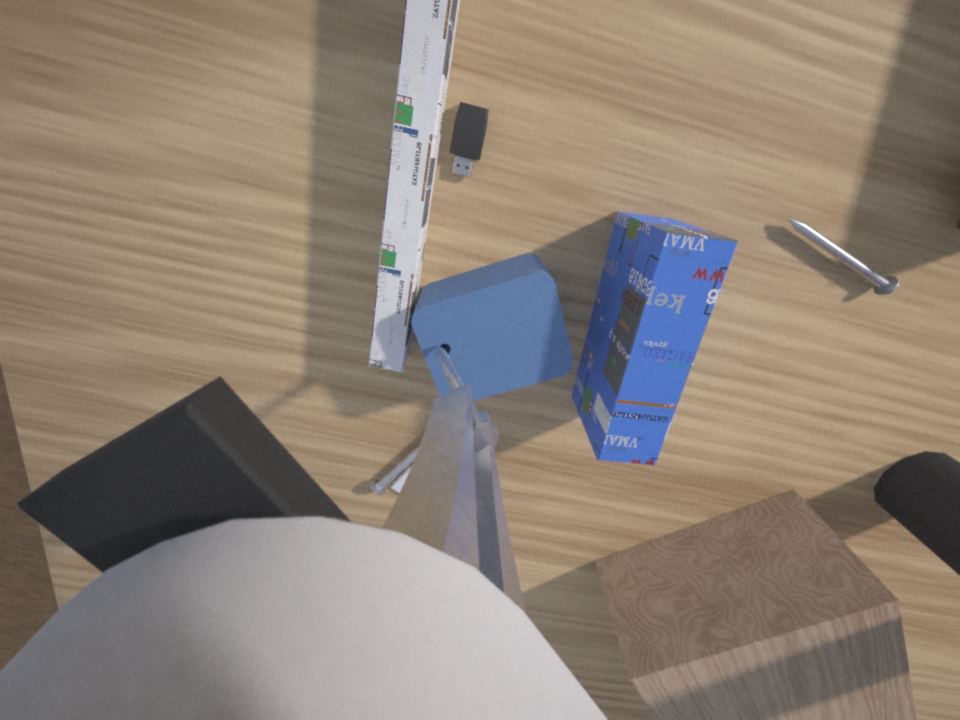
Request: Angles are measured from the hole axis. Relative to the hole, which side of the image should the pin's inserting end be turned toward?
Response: Right

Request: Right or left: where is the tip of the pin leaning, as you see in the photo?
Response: left

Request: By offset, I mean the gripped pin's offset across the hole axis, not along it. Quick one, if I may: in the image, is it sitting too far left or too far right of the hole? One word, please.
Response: left

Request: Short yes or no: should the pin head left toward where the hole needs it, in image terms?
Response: No

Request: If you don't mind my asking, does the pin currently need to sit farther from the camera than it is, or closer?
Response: farther

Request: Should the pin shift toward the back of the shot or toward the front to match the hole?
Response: Toward the back
